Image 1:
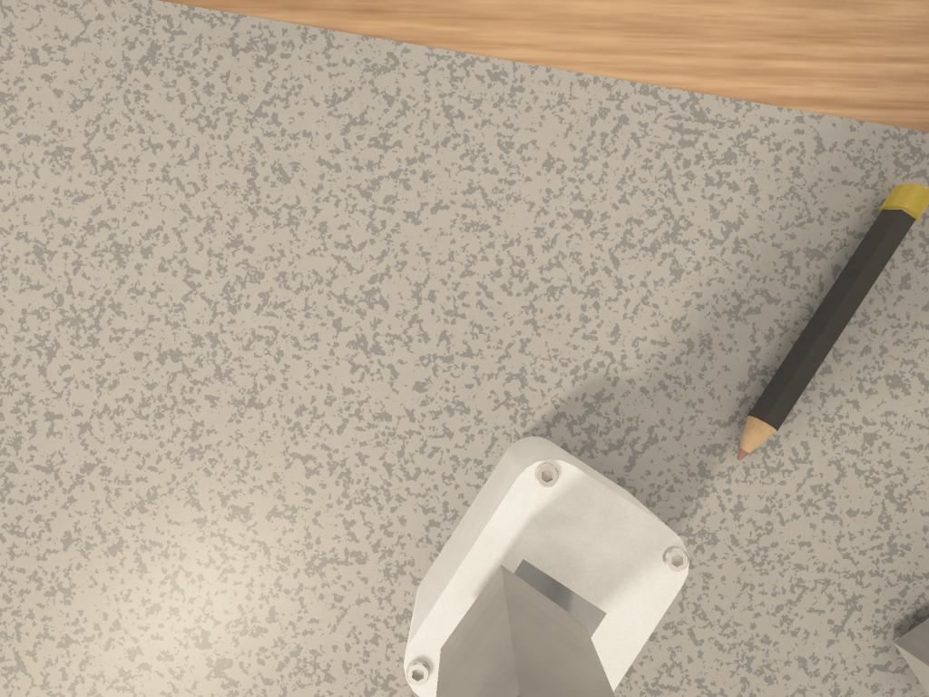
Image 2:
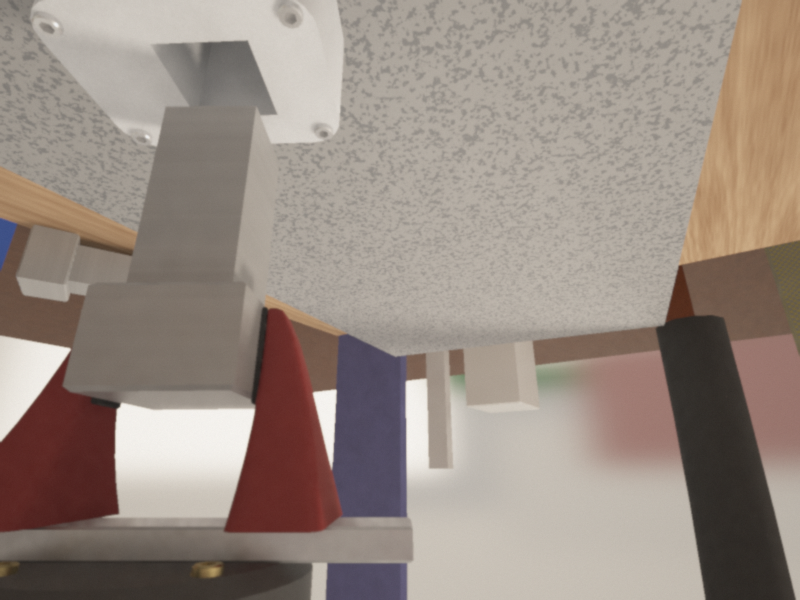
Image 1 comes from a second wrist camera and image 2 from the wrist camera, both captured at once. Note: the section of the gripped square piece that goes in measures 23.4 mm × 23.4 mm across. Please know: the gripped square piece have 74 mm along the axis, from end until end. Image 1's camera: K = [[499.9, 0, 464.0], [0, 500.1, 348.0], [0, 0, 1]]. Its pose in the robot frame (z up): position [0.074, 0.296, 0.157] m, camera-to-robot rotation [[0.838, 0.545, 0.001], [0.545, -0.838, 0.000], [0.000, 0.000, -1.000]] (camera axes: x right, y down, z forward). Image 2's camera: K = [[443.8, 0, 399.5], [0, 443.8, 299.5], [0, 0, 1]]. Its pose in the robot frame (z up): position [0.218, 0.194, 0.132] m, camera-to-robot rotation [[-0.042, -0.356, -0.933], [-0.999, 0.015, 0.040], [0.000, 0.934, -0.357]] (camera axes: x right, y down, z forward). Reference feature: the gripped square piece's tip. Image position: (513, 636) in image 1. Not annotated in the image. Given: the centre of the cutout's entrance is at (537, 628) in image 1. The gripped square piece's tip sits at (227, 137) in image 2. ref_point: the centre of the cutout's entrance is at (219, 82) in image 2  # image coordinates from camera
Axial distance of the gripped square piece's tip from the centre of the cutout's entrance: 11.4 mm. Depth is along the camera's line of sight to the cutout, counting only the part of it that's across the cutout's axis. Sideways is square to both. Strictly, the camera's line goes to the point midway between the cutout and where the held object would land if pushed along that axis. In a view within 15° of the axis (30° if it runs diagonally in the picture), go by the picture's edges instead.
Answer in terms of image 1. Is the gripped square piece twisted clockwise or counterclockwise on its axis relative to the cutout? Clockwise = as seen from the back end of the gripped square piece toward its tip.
clockwise
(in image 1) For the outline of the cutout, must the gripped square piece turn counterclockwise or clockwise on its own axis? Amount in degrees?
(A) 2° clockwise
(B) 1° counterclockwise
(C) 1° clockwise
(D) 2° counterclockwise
D
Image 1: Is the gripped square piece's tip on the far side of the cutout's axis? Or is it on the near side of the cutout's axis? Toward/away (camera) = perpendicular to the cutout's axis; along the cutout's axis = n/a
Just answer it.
near side
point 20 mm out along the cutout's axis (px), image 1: (551, 681)
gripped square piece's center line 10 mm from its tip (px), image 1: (517, 664)
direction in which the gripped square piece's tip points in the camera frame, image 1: [0.01, 0.00, 1.00]
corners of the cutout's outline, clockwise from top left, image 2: (149, 43), (247, 40), (277, 114), (196, 117)
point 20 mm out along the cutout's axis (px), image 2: (208, 141)
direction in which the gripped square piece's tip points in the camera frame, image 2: [-0.01, -0.94, 0.35]
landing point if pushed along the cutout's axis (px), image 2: (232, 106)
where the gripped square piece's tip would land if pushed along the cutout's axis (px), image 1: (508, 610)
